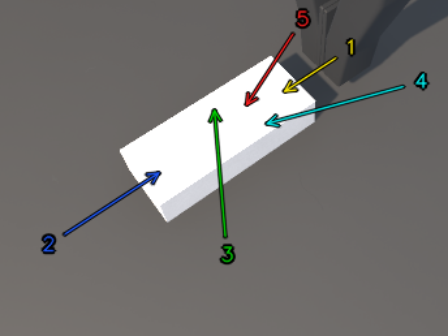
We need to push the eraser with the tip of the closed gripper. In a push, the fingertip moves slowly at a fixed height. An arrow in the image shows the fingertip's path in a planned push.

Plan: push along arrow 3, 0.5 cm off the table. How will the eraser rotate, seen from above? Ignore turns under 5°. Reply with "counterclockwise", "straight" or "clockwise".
clockwise
